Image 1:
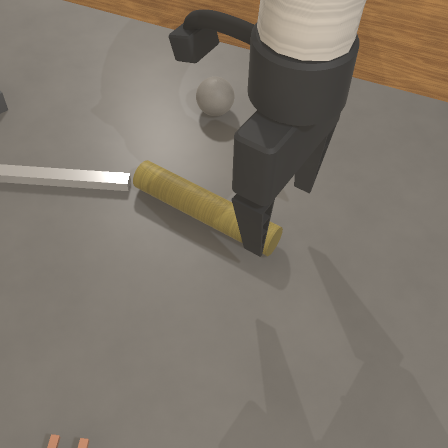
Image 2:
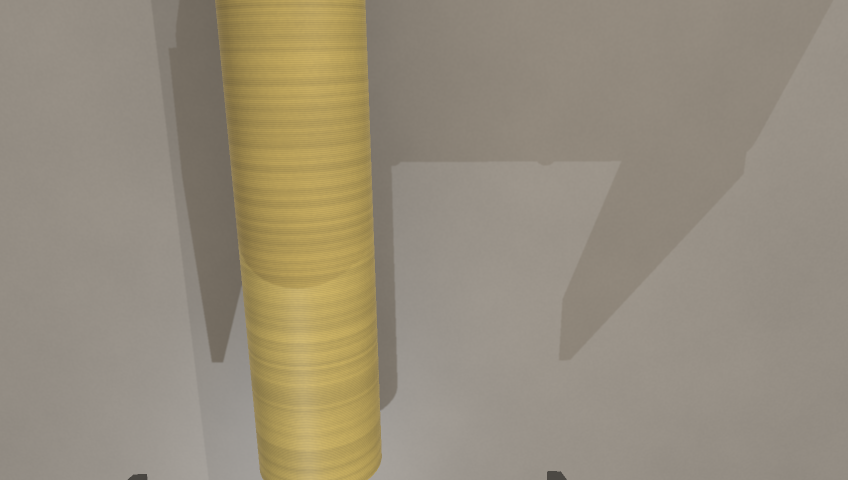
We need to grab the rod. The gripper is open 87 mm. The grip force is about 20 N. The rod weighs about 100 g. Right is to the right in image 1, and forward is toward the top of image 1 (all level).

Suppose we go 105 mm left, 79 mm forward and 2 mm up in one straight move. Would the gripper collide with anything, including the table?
No.
